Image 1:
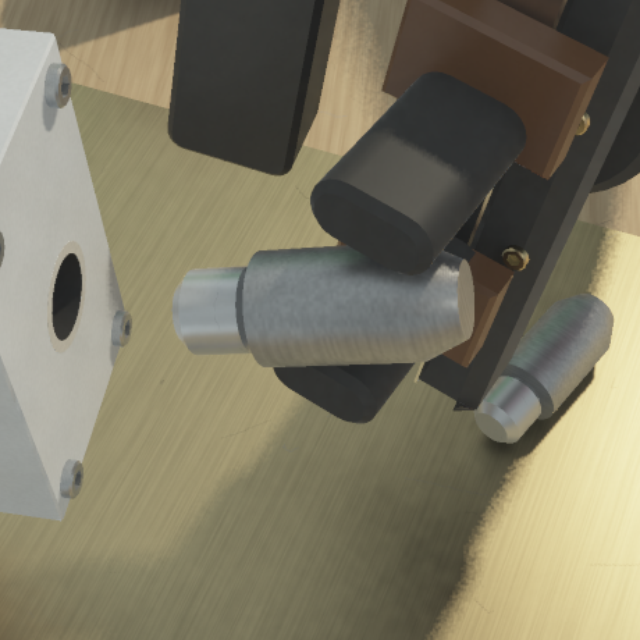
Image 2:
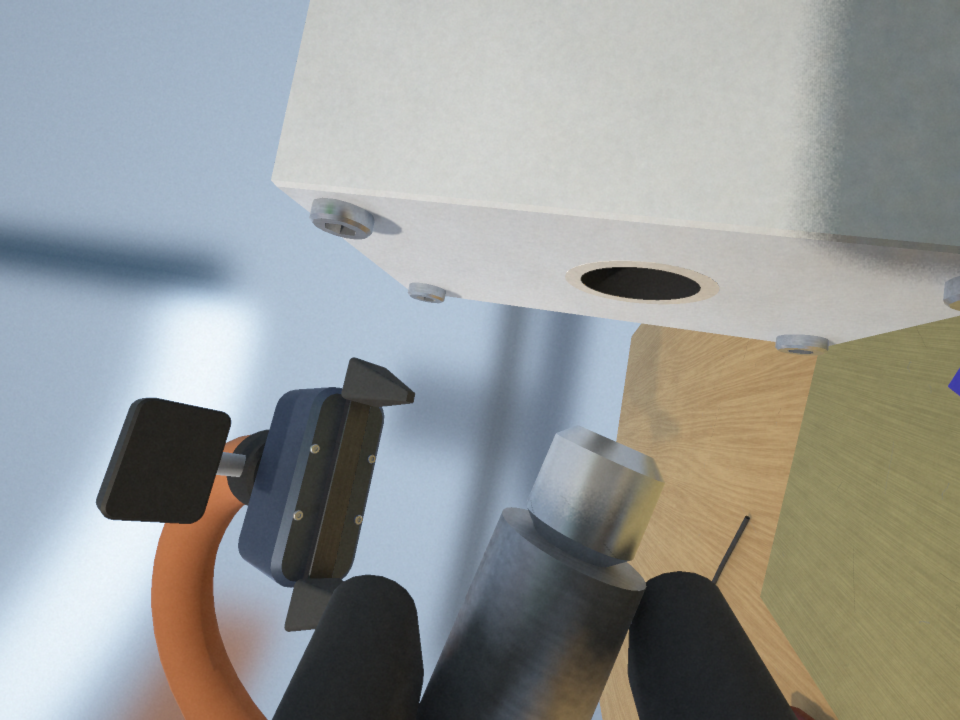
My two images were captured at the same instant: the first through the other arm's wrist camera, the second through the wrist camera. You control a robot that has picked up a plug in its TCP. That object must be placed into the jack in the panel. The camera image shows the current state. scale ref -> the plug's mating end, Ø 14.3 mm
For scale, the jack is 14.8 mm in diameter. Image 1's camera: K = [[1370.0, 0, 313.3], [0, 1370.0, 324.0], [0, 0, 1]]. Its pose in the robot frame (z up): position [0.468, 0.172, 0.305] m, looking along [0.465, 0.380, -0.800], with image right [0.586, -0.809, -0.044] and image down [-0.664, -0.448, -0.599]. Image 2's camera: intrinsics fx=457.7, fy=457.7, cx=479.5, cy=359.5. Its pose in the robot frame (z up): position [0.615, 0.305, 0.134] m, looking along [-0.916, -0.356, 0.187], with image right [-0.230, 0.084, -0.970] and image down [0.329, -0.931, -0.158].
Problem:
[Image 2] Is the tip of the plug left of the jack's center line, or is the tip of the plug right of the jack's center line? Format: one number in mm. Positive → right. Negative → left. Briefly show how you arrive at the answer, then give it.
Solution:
Tip at [615, 441], jack at [638, 285]
Gap along the axis ≈ 20.3 mm
Pushed straight in, it lands at [639, 285]
Its miss has a component of 1.0 px right
Scale that way ≈ 8.11 px/mm
Offset = 1.0 / 8.11 = 0.1 mm
Answer: +0.1
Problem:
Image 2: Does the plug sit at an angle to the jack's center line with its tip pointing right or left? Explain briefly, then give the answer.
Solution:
Tip at [615, 441]
30 mm back along its center line: [520, 664]
If it were straight, that would be at [577, 686]
The difference has a component of 60.0 px left
At about 8.55 px/mm, that's 60.0 / 8.55 = 7.0 mm
Its tail end leans asin(7.0 / 30) = 13° that way, so its tip points right
Answer: Right
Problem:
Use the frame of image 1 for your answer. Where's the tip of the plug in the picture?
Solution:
[184, 312]
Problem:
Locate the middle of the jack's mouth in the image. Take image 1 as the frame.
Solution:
[67, 296]
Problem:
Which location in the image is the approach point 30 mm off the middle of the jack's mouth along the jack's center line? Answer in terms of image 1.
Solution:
[242, 318]
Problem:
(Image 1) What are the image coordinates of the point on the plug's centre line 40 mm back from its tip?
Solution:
[420, 301]
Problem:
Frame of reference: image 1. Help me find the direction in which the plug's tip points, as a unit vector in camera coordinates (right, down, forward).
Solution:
[-0.95, 0.04, 0.32]
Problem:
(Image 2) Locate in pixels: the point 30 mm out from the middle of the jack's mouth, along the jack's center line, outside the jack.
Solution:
[602, 518]
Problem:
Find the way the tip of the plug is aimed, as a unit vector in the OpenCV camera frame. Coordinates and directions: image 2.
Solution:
[0.40, -0.91, 0.04]
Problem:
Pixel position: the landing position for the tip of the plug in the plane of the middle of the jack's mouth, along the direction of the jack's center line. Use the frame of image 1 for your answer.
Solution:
[66, 298]
